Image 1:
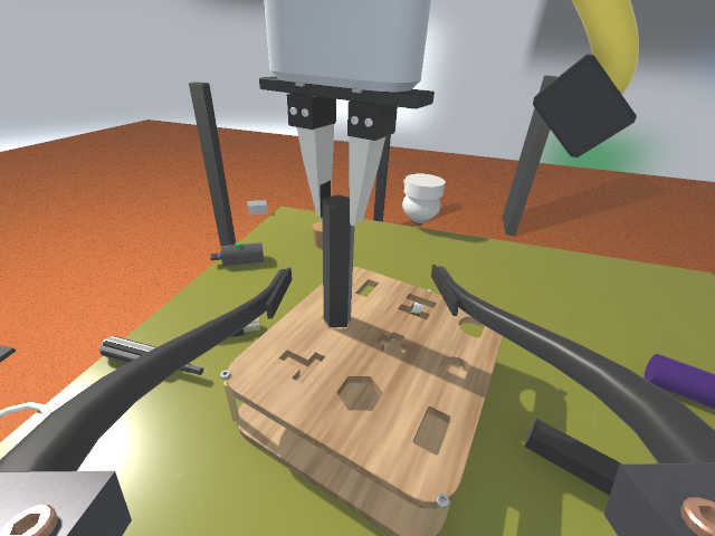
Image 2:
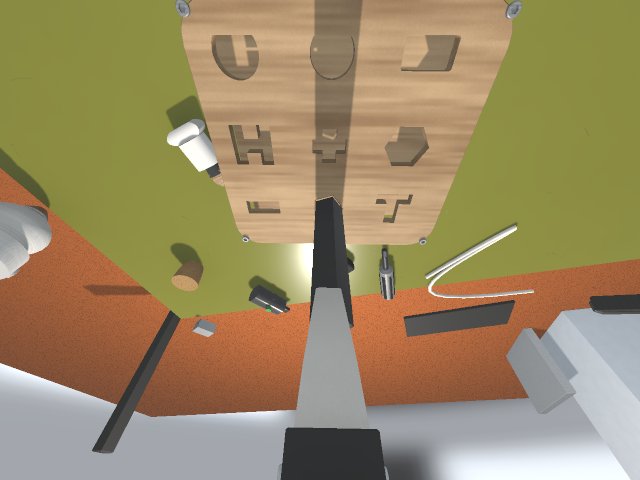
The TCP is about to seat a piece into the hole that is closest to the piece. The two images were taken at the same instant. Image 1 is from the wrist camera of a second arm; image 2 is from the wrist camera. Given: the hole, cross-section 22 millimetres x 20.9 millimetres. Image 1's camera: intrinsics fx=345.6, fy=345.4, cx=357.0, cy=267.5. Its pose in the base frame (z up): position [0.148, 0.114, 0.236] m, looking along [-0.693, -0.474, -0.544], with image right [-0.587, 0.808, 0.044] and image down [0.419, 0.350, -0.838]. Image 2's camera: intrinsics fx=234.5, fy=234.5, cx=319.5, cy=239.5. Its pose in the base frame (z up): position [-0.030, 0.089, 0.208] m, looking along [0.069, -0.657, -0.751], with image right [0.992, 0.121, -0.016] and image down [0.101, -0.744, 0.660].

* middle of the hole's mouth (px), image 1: (337, 319)
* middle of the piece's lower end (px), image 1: (337, 319)
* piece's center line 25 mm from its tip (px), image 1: (338, 294)
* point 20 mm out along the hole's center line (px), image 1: (338, 299)
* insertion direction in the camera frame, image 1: [-0.04, 0.84, 0.54]
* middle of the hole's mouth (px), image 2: (327, 208)
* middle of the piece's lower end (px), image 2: (327, 208)
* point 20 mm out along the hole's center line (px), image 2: (327, 223)
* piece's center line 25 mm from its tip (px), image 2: (327, 228)
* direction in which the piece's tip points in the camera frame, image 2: [0.01, -0.66, 0.75]
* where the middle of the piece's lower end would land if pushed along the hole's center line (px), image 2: (327, 208)
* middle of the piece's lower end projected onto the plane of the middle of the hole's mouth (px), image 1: (337, 319)

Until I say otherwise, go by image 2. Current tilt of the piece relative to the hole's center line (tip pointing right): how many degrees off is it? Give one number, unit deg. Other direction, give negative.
0.0
